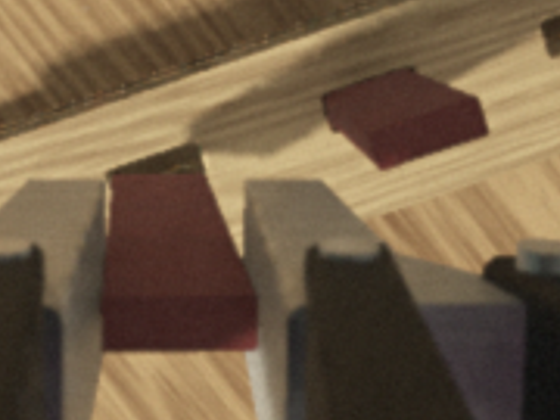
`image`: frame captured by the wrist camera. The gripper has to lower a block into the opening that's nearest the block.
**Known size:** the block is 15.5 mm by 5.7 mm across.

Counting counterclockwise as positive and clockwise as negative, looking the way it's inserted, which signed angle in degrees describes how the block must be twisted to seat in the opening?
19°
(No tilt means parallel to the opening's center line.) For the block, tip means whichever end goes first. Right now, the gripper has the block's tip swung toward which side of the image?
Left
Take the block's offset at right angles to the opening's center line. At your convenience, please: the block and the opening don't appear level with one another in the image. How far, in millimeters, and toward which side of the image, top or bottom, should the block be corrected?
Toward the top, 1 mm
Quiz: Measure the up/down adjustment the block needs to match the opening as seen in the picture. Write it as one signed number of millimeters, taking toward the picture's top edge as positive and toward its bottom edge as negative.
+1 mm
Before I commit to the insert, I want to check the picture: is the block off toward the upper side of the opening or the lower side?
It's off toward the lower side in the picture.
